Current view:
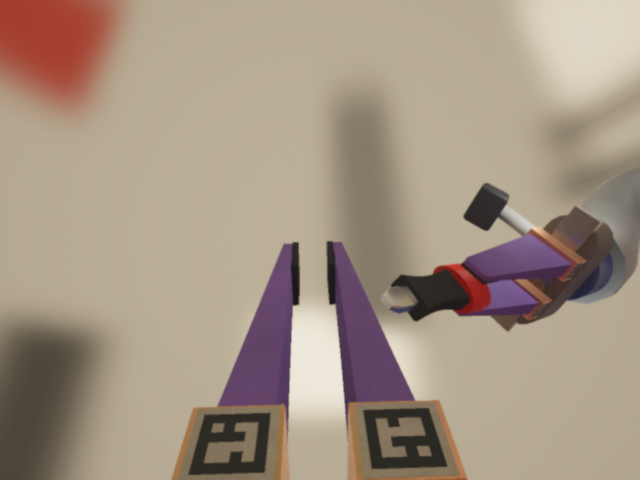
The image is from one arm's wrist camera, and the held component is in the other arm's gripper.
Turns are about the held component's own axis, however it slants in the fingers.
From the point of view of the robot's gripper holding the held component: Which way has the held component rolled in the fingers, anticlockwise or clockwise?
Anticlockwise
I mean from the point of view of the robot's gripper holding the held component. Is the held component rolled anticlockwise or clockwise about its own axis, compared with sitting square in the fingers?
Anticlockwise
